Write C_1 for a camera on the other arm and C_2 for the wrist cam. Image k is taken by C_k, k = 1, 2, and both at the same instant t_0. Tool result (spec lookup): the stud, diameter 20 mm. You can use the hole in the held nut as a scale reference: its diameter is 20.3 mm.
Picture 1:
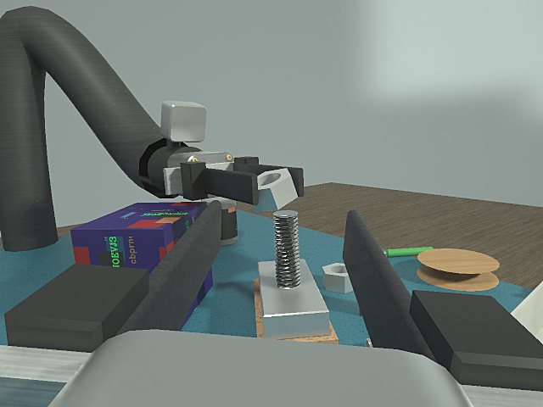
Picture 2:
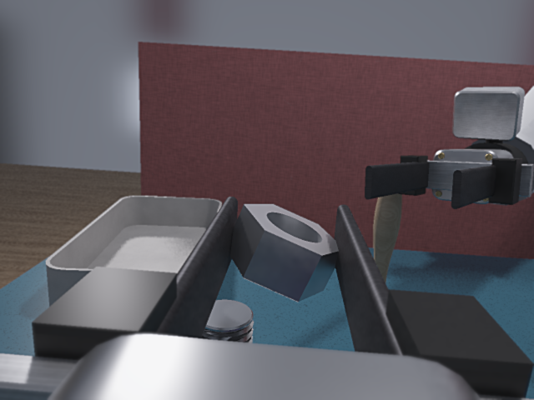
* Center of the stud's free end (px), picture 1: (285, 212)
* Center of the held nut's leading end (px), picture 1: (275, 200)
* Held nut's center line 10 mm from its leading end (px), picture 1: (270, 188)
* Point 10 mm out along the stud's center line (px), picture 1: (284, 200)
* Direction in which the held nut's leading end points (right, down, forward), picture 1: [0.32, 0.87, 0.38]
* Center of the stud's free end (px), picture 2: (224, 312)
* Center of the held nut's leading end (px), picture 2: (274, 269)
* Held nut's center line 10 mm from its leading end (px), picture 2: (286, 244)
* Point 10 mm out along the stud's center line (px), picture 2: (225, 285)
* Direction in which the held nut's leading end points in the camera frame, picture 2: [-0.40, 0.88, 0.24]
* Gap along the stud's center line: 13.1 mm
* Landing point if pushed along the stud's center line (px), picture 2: (271, 304)
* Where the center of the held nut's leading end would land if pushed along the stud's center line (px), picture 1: (275, 217)
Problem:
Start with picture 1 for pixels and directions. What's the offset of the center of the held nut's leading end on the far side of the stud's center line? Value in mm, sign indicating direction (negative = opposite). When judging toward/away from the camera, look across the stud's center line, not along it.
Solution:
-15.8
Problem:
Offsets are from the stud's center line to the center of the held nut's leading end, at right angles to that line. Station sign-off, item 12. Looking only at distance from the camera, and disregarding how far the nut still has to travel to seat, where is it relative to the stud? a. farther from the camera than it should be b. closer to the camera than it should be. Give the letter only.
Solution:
b
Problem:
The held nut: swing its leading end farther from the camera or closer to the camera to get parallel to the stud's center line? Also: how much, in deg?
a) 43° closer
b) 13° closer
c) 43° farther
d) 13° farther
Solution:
b
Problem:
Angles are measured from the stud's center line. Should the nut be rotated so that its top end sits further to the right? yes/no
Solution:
yes
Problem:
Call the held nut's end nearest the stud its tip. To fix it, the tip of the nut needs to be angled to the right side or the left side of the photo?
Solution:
It needs to be angled to the left side.
